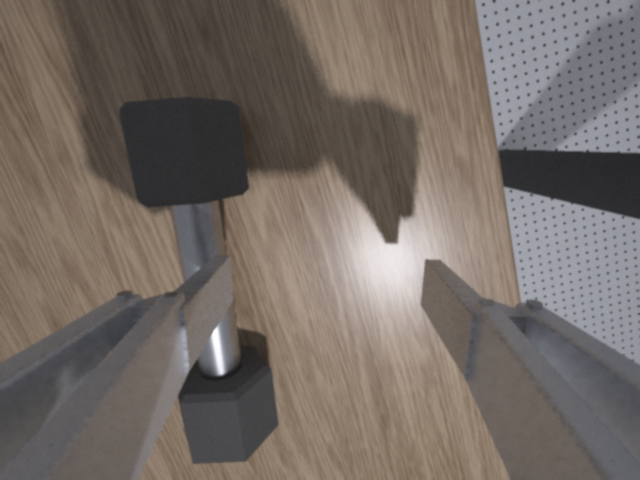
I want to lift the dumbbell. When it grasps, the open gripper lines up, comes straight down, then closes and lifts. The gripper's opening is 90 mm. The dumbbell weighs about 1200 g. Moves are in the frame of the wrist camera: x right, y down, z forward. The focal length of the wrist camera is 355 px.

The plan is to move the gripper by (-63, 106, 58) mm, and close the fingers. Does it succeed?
No.

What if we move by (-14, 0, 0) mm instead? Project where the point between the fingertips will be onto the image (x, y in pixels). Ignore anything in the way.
(296, 280)

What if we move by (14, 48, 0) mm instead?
(356, 383)

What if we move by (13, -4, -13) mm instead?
(358, 274)

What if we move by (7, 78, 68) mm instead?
(335, 387)

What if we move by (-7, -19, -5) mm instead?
(312, 240)

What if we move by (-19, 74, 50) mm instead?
(293, 392)

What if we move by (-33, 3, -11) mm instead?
(251, 291)

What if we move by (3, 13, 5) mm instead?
(333, 305)
